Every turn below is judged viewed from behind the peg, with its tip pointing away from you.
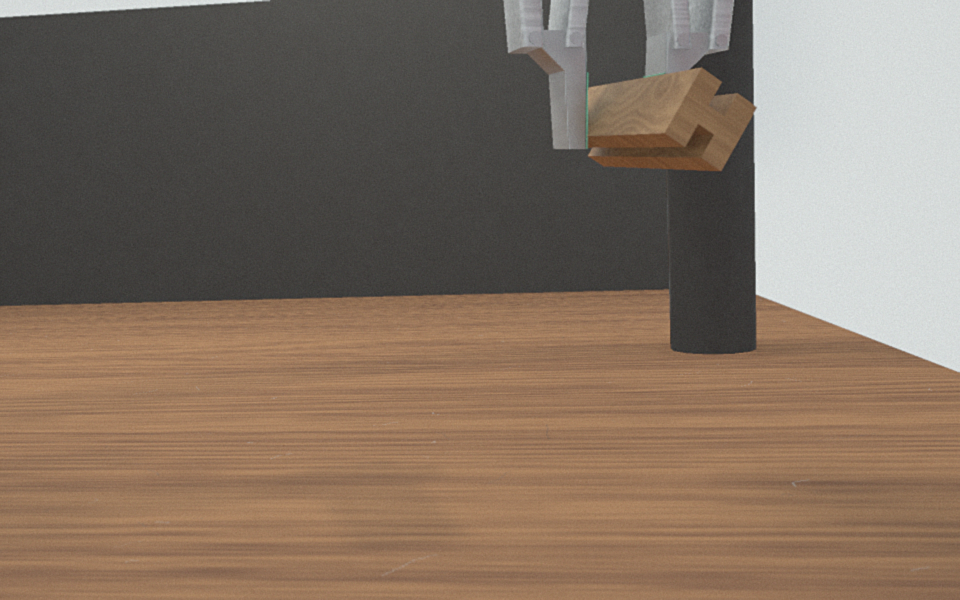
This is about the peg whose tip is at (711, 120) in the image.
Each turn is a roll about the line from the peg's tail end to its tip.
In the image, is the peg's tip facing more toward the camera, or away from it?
toward

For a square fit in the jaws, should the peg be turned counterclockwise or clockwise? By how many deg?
clockwise, 31°
